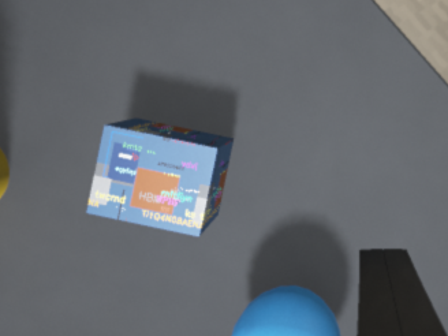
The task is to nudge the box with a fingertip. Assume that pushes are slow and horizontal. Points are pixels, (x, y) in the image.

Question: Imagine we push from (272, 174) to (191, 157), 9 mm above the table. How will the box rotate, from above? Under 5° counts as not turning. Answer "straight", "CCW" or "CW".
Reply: CCW
